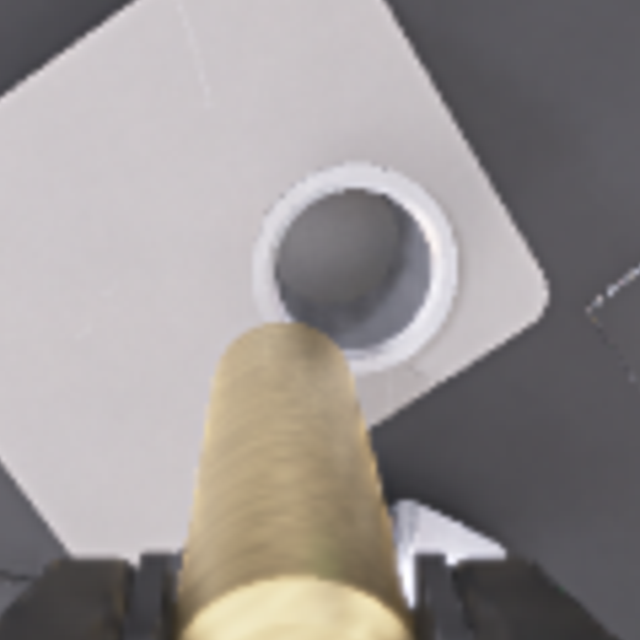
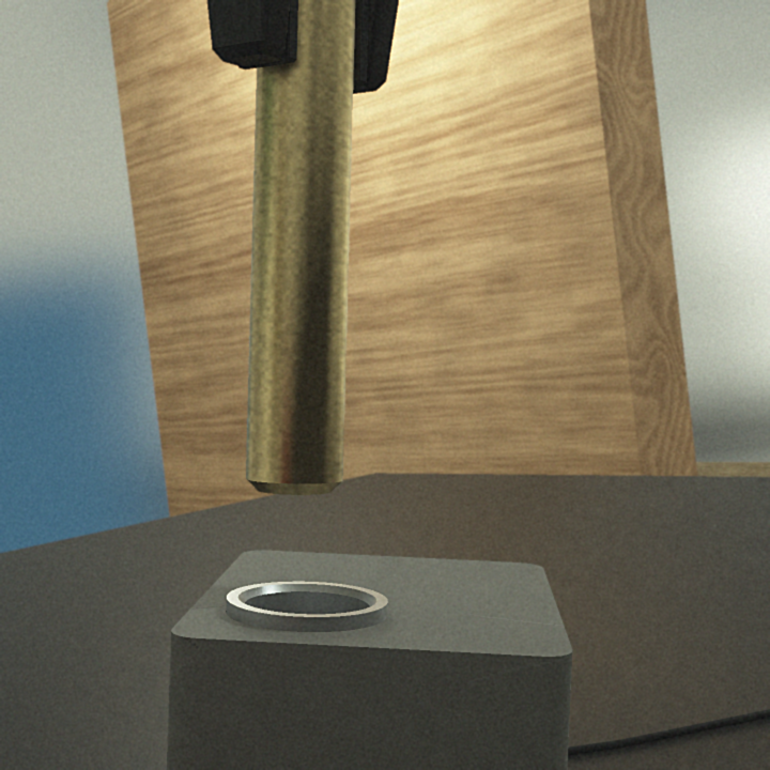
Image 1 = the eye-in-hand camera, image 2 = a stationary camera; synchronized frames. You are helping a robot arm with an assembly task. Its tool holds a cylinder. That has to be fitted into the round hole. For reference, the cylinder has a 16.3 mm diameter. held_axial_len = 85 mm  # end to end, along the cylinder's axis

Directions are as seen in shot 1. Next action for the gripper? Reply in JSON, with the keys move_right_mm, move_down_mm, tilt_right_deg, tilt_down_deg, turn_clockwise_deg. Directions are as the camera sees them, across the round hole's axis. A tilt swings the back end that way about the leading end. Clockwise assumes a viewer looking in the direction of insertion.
{"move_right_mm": 9.3, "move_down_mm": -11.4, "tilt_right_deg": 1, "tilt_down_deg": -2, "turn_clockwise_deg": 0}
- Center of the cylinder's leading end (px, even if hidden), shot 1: (282, 388)
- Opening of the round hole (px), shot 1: (354, 271)
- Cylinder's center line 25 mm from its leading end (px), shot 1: (285, 446)
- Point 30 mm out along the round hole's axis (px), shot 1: (378, 307)
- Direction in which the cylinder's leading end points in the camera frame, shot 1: [0.00, -0.37, 0.93]
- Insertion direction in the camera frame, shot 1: [-0.02, -0.34, 0.94]
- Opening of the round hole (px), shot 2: (307, 598)
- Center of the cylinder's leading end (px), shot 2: (294, 491)
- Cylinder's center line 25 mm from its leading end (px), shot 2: (298, 342)
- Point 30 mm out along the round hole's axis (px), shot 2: (314, 407)
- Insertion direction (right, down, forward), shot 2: [-0.04, 1.00, 0.04]
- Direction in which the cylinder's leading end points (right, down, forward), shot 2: [-0.03, 1.00, 0.00]
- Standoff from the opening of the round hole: 14.8 mm
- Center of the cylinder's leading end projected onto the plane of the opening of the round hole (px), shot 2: (291, 578)
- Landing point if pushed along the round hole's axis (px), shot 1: (279, 364)
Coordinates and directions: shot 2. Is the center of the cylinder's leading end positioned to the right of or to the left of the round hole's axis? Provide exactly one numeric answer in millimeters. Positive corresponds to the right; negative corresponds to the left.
-2.8
